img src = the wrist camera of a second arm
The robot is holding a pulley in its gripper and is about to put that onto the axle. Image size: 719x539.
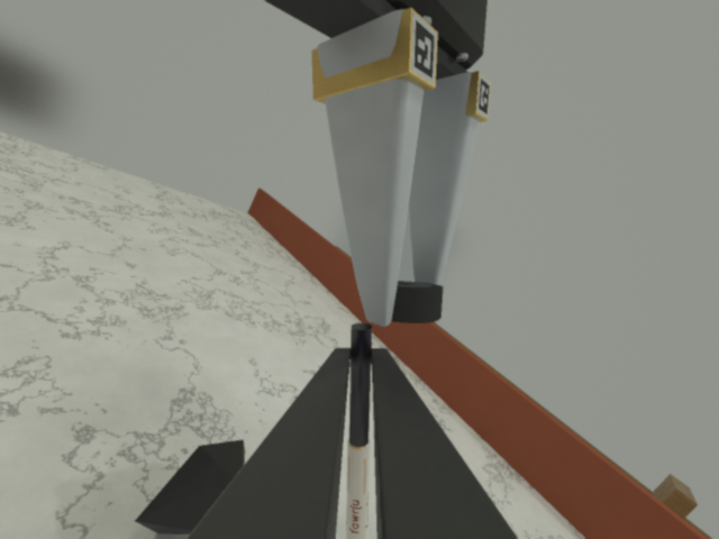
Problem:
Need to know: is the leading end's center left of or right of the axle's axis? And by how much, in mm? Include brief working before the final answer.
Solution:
Leading end at (401, 315), axle at (361, 326)
Gap along the axis ≈ 2.8 mm
Pushed straight on, it lands at (401, 320)
Its miss has a component of 39.7 px right
Scale that way ≈ 2.12 px/mm
Offset = 39.7 / 2.12 = 18.7 mm
Answer: right, 18.7 mm

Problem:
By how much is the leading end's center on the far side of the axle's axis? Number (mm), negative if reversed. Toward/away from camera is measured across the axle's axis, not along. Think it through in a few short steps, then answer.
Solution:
Leading end at (401, 315), axle at (361, 326)
Gap along the axis ≈ 2.8 mm
Pushed straight on, it lands at (401, 320)
Its miss has a component of 7.5 px away from the camera
Scale that way ≈ 0.67 px/mm
Offset = 7.5 / 0.67 = 11.2 mm
Answer: +11.2

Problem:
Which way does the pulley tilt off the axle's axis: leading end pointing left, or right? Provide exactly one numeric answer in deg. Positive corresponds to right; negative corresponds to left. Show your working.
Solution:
Leading end at (401, 315)
10 mm back along its center line: (402, 294)
If it were straight, that would be at (402, 295)
The difference has a component of 0.5 px right
At about 2.08 px/mm, that's 0.5 / 2.08 = 0.2 mm
Its back end leans asin(0.2 / 10) = 1° that way, so its leading end points left
Answer: -1

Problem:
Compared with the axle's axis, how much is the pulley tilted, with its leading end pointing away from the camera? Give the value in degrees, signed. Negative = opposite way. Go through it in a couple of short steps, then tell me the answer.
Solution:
If it were straight, the pulley would be seen about 73° from end-on
It's seen about 80° from end-on
Its back end leans 80 - 73 = 7° away from the camera, so its leading end points towards the camera
Answer: -7

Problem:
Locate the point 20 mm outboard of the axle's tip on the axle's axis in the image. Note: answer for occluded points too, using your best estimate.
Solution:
(362, 283)

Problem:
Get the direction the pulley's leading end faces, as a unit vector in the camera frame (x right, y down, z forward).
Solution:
[-0.05, 1.00, 0.04]

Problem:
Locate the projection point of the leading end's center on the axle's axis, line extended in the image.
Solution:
(361, 320)
